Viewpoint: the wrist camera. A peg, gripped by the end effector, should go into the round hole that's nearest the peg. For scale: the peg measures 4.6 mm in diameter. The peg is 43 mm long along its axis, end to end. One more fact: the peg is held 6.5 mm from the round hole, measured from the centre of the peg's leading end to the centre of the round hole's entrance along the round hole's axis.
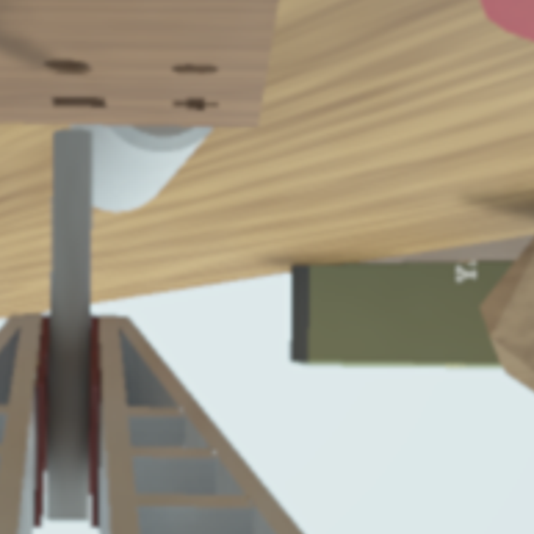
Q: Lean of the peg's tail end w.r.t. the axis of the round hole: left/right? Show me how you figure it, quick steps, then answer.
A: Leading end at (73, 133)
30 mm back along its center line: (68, 400)
If it were straight, that would be at (60, 399)
The difference has a component of 8.0 px right
At about 9.13 px/mm, that's 8.0 / 9.13 = 0.9 mm
Its tail end leans asin(0.9 / 30) = 2° that way, so its leading end points left
So: right
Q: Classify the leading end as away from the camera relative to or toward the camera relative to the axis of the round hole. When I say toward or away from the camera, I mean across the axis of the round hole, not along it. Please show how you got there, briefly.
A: Leading end at (73, 133), round hole at (66, 67)
Gap along the axis ≈ 6.5 mm
Pushed straight in, it lands at (75, 77)
Its miss has a component of 9.6 px away from the camera
Scale that way ≈ 2.57 px/mm
Offset = 9.6 / 2.57 = 3.7 mm
So: away
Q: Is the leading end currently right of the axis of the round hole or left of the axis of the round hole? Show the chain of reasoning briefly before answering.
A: Leading end at (73, 133), round hole at (66, 67)
Gap along the axis ≈ 6.5 mm
Pushed straight in, it lands at (75, 77)
Its miss has a component of 10.0 px right
Scale that way ≈ 8.86 px/mm
Offset = 10.0 / 8.86 = 1.1 mm
So: right
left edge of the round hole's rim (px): (42, 66)
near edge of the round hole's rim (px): (66, 60)
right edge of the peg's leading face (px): (93, 133)
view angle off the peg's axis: 77°
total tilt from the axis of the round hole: 2°
